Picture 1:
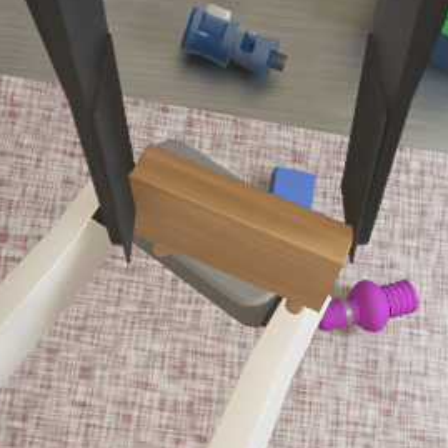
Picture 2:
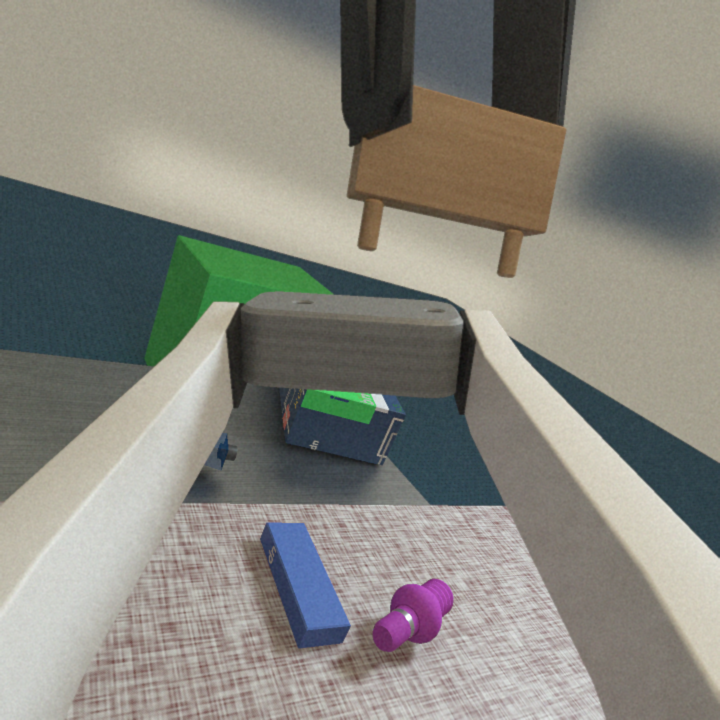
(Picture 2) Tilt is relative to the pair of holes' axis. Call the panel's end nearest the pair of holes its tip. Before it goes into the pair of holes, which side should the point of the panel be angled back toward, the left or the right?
It should be angled back toward the right.
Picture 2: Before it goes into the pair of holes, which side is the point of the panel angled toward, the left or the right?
It's angled toward the left.
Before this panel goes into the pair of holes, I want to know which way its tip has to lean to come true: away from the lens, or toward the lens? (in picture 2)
Away from the lens
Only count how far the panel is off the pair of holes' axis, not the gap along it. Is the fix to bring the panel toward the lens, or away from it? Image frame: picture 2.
Away from the lens, 13.0 mm.
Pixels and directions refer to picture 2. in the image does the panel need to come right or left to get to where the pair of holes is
left
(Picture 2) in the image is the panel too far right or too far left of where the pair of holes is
too far right
